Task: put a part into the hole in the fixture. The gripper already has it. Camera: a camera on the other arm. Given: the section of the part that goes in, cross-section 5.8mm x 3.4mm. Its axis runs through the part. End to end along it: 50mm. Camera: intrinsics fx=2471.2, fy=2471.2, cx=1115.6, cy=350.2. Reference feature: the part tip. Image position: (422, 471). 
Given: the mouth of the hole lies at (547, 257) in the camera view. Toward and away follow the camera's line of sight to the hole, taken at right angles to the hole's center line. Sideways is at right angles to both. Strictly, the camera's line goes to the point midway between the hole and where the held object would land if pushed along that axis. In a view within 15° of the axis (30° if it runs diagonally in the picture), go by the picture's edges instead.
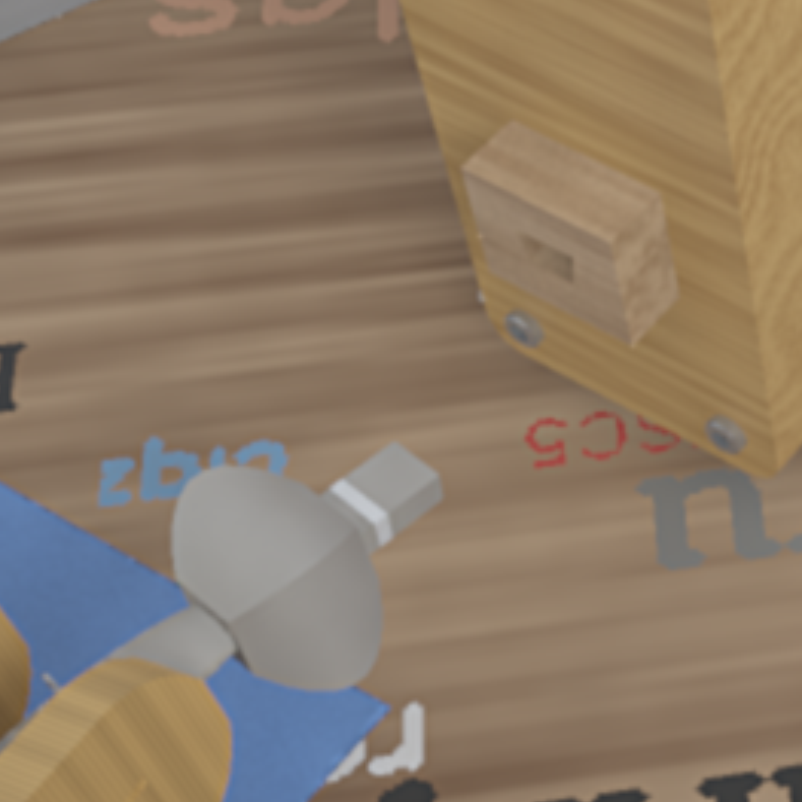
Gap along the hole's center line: 23.2 mm
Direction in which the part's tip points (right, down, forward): [0.65, -0.57, 0.50]
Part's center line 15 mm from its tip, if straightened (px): (291, 603)
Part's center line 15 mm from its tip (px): (269, 586)
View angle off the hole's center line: 64 deg
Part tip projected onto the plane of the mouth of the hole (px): (604, 286)
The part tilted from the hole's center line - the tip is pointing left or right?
Right
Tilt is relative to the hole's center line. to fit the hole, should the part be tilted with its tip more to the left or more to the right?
left
